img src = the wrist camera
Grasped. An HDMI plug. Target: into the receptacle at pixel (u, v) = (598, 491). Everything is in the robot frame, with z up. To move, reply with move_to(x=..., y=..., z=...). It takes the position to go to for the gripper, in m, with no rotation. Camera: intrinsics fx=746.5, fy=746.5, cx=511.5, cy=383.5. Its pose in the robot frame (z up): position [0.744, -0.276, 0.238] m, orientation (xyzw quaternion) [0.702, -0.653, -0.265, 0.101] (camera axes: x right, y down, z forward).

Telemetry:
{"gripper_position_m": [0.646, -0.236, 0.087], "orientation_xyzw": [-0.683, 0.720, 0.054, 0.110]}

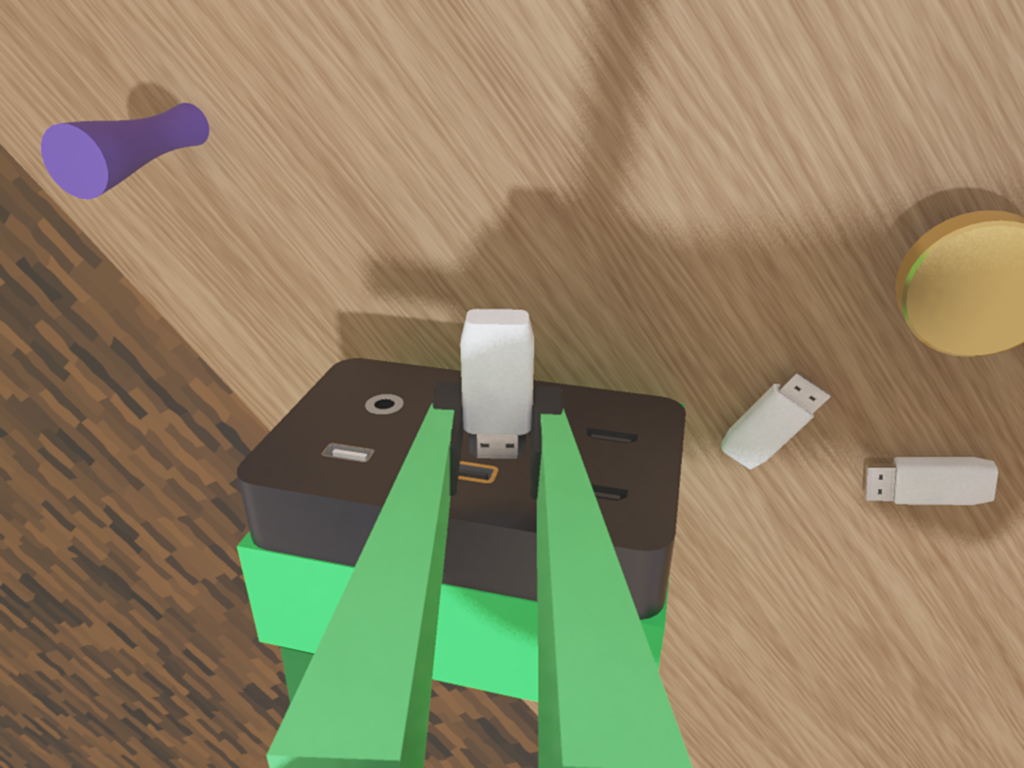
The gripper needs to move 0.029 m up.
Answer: move_to(x=0.646, y=-0.236, z=0.116)
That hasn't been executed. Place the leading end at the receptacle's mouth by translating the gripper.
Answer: move_to(x=0.636, y=-0.261, z=0.083)
